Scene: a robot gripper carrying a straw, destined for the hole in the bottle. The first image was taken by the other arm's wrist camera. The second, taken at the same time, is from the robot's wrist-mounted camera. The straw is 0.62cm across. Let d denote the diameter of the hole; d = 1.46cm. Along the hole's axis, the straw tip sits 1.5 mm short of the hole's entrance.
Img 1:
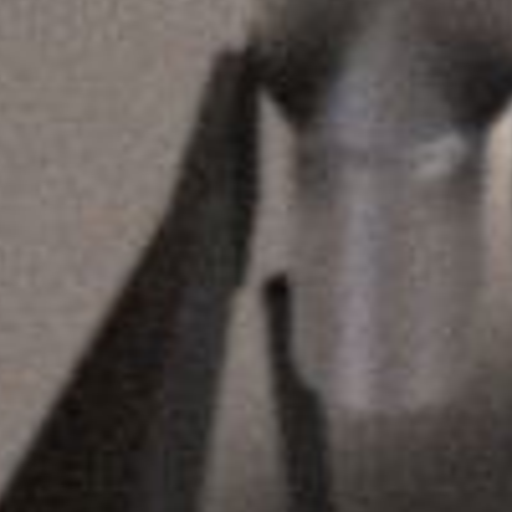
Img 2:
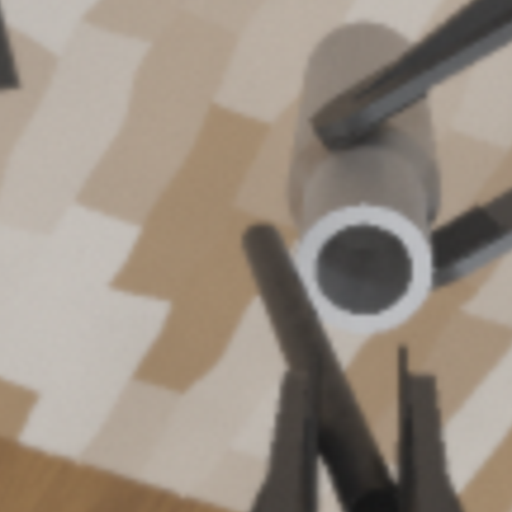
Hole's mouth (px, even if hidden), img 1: (383, 344)
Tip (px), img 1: (285, 285)
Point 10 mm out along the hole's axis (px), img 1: (382, 408)
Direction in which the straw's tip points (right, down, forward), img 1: [-0.07, -0.92, -0.40]
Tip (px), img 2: (261, 242)
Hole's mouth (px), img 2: (363, 270)
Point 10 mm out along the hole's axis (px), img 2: (363, 294)
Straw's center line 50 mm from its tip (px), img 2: (318, 378)
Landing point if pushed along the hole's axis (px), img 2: (262, 238)
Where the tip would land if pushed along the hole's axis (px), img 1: (285, 275)
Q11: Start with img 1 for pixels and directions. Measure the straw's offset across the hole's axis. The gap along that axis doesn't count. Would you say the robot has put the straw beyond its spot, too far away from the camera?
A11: Yes
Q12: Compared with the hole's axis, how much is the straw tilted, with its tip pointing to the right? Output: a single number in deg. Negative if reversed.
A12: -5.1
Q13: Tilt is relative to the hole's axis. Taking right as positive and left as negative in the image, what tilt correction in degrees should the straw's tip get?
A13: 5.1°
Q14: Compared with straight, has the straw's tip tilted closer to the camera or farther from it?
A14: Farther from the camera.
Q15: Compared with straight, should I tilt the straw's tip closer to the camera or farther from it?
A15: Closer to the camera.
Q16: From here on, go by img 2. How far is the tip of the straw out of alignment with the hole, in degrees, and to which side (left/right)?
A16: 11.2 degrees, left
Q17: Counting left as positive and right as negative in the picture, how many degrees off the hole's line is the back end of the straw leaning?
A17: -11.2°
